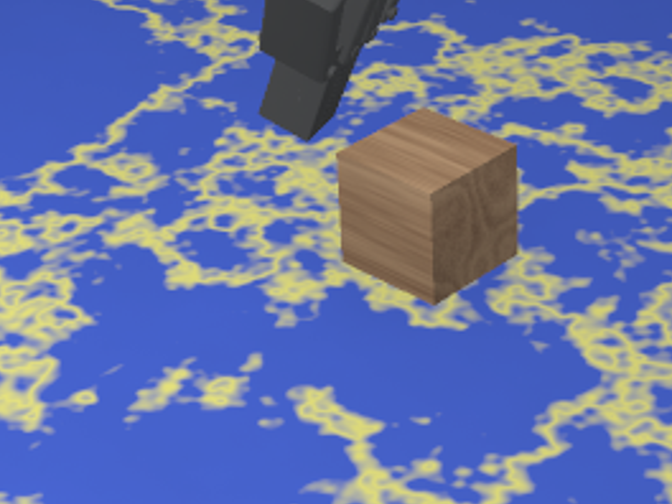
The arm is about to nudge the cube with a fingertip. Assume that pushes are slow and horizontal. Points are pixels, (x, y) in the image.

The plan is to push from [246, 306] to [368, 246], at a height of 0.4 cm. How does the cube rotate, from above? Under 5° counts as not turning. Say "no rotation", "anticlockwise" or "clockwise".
clockwise
